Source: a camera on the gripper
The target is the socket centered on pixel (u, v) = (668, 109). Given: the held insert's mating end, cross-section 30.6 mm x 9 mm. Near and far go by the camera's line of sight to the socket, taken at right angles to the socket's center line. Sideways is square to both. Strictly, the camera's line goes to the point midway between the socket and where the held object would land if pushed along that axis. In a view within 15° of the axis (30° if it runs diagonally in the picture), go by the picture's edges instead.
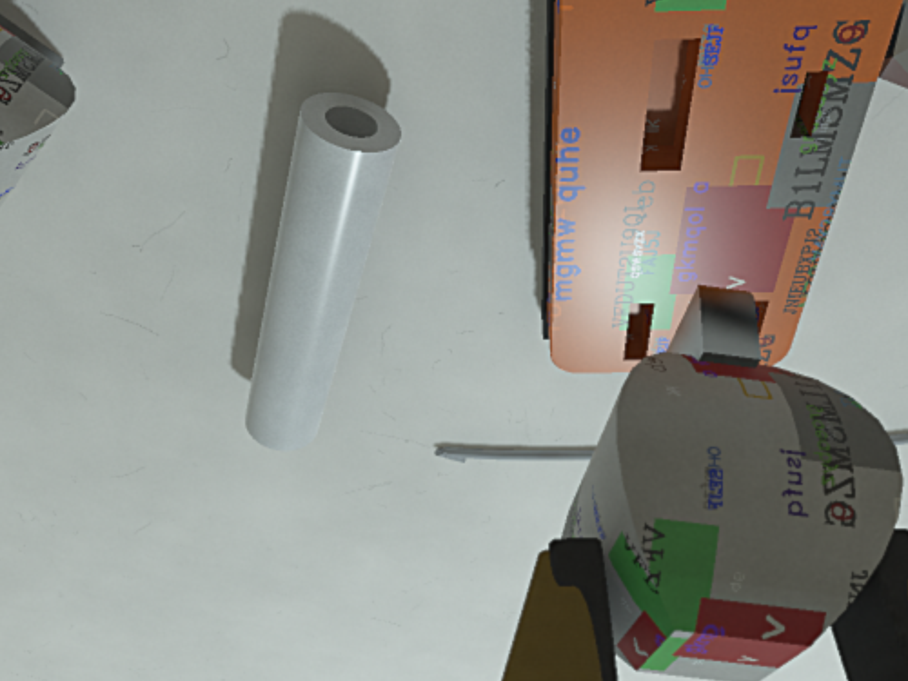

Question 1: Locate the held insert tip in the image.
(696, 341)

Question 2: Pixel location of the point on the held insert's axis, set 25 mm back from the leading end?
(704, 466)

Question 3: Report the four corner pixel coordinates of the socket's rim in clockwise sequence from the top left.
(654, 39), (701, 38), (680, 170), (639, 171)

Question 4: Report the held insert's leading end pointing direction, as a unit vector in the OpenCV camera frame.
[0.08, -0.82, 0.56]

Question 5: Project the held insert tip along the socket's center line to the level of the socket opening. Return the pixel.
(650, 151)

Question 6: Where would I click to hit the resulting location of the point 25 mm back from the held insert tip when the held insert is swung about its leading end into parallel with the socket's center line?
(723, 453)

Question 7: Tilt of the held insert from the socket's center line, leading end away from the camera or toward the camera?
Toward

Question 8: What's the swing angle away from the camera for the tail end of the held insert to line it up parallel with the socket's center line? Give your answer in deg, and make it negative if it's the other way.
-7

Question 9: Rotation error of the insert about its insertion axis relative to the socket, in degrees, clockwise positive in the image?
+8

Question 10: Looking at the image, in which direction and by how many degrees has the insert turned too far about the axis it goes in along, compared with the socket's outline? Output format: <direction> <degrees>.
clockwise 8

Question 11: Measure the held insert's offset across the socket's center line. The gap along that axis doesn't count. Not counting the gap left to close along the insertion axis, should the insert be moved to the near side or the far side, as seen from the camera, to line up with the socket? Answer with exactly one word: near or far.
near

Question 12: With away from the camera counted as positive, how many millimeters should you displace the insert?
-9 mm

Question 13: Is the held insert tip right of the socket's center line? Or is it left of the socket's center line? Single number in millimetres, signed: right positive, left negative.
-6

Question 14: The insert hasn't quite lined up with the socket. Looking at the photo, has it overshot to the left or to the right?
It has overshot to the left.

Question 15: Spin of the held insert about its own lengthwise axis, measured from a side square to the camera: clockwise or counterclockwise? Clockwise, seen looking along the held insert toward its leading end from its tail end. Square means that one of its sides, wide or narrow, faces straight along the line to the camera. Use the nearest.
Clockwise

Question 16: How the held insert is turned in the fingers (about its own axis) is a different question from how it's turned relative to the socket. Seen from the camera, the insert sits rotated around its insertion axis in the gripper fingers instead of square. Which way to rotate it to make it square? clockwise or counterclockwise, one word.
counterclockwise

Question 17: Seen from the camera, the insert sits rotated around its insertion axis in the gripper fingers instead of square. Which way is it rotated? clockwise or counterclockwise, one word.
clockwise

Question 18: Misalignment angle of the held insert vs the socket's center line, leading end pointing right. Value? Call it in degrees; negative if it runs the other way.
8

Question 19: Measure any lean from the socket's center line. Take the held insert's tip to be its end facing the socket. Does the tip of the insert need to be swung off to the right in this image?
No.
